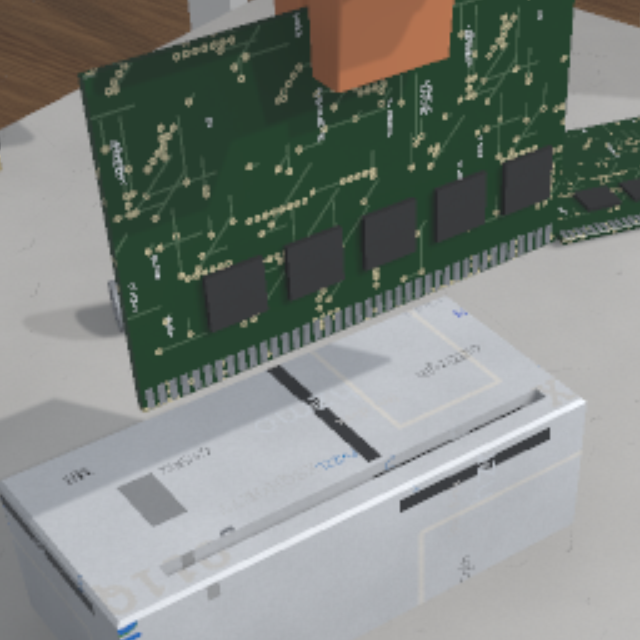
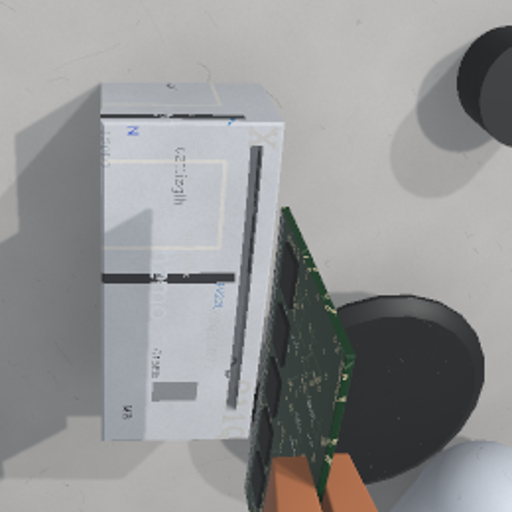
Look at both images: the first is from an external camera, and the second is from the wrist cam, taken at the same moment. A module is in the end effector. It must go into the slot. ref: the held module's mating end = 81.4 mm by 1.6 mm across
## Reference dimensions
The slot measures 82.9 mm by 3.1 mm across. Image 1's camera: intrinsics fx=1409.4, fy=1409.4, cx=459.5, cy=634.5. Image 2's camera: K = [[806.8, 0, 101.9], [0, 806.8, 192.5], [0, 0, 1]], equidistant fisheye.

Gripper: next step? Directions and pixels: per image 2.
It's lined up and straight, so slide it straight in.

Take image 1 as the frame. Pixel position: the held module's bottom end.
(362, 319)

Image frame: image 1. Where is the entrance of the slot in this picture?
(365, 475)

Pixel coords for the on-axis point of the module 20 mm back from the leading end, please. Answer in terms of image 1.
(358, 208)

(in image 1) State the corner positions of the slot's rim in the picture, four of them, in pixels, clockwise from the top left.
(160, 565), (534, 389), (544, 397), (169, 575)

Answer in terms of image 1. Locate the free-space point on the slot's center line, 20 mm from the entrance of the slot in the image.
(362, 385)

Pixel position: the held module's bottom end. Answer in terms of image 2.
(265, 364)

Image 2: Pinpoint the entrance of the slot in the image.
(244, 291)

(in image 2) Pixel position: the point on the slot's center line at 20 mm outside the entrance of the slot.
(256, 333)

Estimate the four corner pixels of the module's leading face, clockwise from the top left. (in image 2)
(280, 214), (287, 214), (251, 481), (244, 481)

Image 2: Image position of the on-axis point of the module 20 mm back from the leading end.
(280, 420)

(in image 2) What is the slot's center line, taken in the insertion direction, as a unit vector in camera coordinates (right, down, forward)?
[0.00, -0.42, 0.91]

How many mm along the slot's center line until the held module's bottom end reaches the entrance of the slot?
33.2 mm

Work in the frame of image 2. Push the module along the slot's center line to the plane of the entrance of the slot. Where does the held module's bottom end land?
(244, 289)

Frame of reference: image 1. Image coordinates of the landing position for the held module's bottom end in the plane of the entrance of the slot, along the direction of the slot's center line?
(367, 474)
